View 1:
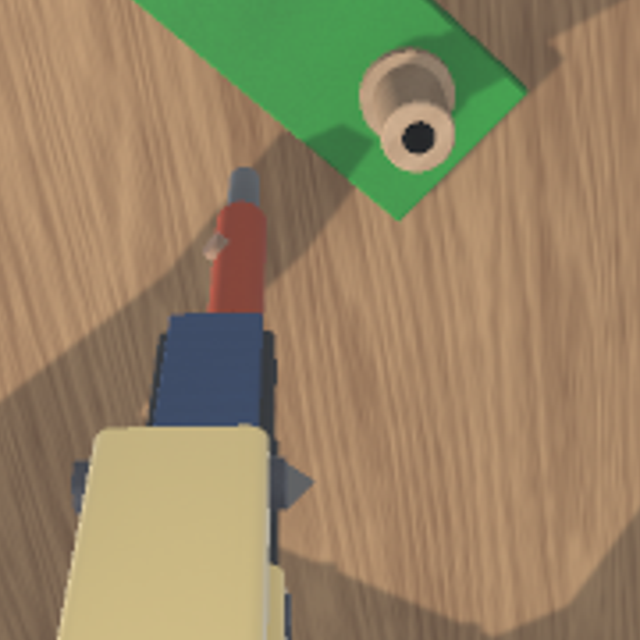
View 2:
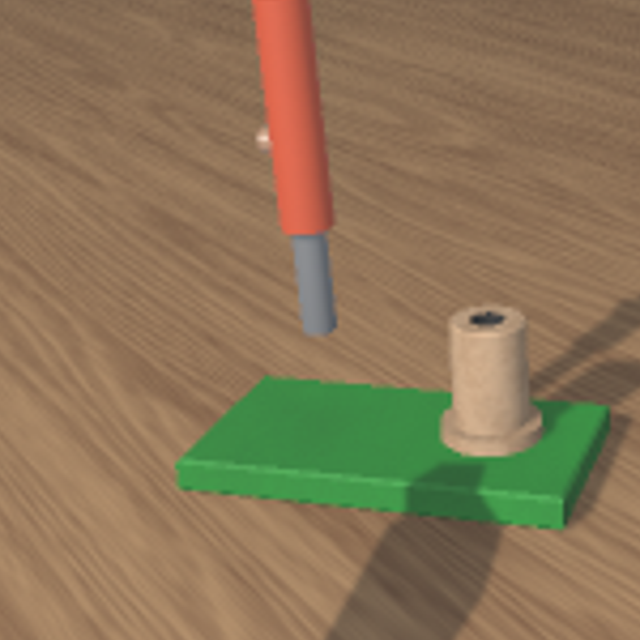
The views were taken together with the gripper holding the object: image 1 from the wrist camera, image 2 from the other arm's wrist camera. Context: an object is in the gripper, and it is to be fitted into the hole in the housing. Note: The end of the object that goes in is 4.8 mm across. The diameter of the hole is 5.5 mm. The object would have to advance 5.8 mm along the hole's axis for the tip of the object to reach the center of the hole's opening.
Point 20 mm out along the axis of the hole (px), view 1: (434, 191)
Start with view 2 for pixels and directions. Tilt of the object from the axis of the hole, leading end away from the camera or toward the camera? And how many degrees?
Away, 1°
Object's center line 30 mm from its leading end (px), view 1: (238, 270)
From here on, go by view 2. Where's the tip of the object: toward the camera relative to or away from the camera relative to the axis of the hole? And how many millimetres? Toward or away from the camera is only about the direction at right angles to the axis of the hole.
Toward, 13.8 mm
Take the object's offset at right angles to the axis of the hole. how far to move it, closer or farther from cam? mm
farther, 13.8 mm
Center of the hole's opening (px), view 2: (487, 319)
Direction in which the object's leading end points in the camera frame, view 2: [0.07, 0.96, 0.28]
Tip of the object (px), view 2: (320, 329)
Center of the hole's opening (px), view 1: (419, 138)
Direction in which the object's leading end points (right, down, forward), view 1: [-0.01, -0.60, 0.80]
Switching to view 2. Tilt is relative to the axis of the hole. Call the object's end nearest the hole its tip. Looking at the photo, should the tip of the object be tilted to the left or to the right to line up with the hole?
To the left.
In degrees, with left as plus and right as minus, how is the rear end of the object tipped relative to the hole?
+3°
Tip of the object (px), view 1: (244, 180)
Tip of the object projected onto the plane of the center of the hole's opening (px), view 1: (243, 164)
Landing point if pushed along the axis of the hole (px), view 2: (323, 367)
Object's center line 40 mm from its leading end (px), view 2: (287, 54)
